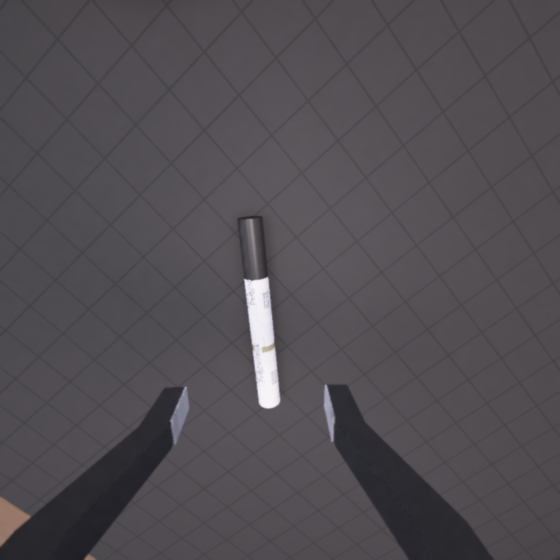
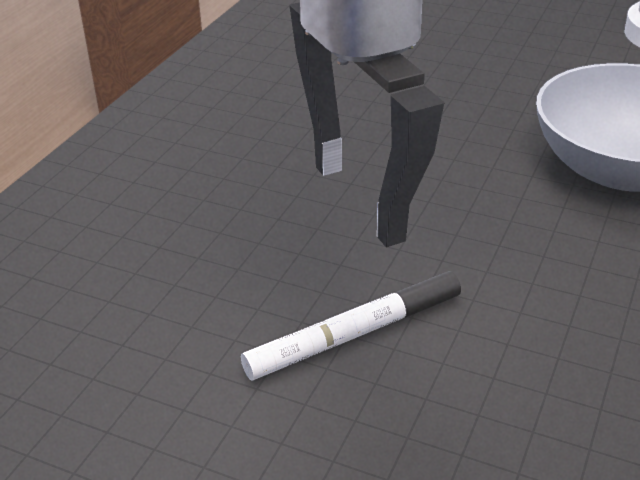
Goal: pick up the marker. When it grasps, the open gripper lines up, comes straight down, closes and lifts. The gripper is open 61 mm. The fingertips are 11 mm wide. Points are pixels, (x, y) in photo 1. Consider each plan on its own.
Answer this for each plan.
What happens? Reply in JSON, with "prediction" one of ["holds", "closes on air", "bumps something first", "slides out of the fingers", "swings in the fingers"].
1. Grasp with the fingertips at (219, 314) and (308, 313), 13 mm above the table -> {"prediction": "slides out of the fingers"}
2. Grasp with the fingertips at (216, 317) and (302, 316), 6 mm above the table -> {"prediction": "holds"}
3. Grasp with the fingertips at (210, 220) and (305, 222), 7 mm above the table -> {"prediction": "holds"}
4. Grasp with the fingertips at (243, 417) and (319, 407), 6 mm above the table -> {"prediction": "closes on air"}
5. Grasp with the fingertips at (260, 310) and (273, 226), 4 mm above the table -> {"prediction": "bumps something first"}
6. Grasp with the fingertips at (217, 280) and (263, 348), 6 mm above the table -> {"prediction": "bumps something first"}
